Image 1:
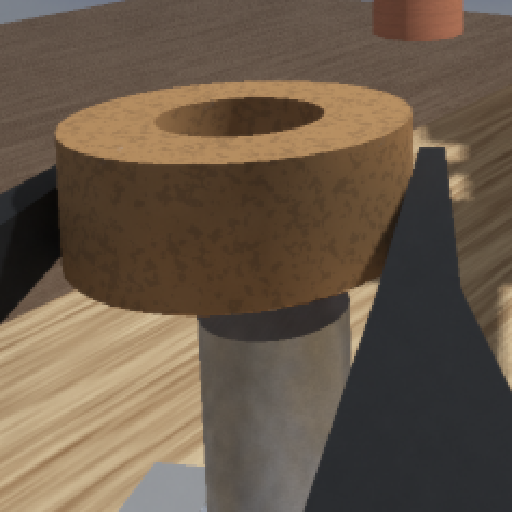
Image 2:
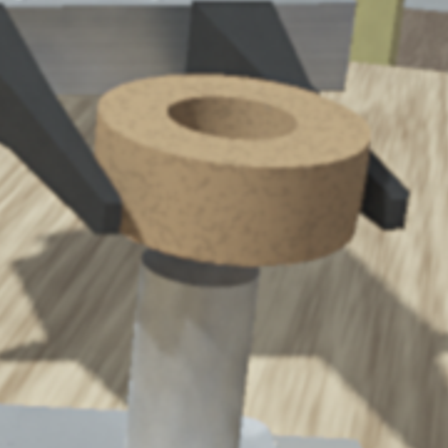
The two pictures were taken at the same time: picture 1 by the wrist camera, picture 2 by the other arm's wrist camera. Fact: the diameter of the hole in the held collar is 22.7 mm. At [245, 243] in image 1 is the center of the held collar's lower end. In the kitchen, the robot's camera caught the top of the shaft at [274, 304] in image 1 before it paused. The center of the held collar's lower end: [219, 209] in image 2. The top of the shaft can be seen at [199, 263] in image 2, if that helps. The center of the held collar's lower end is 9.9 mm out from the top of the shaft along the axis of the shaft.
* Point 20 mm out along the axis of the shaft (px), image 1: [269, 170]
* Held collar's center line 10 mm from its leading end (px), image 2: [226, 159]
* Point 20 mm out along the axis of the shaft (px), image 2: [210, 161]
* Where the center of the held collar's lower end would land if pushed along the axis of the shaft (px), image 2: [214, 259]
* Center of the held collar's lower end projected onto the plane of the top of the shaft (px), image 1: [247, 310]
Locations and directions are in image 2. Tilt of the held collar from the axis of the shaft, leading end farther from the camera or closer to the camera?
Farther
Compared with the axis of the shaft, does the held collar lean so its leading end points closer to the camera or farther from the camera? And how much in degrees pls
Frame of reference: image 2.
2 deg farther
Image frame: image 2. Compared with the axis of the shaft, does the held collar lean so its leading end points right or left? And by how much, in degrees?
1 deg left
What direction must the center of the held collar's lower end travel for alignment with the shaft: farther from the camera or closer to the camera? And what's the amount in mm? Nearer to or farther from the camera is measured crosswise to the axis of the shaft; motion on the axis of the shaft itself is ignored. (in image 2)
2.8 mm closer
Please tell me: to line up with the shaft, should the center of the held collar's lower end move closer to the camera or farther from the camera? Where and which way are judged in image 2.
Closer
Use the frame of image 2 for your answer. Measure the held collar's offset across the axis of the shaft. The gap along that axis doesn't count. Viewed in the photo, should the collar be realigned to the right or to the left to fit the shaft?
Left
